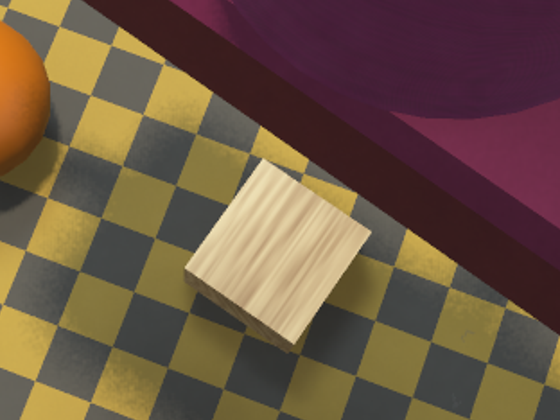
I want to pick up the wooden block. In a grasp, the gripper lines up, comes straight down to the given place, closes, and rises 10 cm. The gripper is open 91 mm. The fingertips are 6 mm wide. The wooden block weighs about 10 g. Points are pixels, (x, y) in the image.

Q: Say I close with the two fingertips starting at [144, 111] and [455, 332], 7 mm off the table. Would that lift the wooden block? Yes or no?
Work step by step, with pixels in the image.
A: Way in: clear.
The fingers overlap it by 10 mm from their tips.
Width at the pads: 29 mm
Once gripped, the pads press on it head-on.
Weight: about 10 g
Center of mass: [275, 257], 11 mm horizontally from the middle of where it's gripped
The pads can hold that.
Answer: Yes
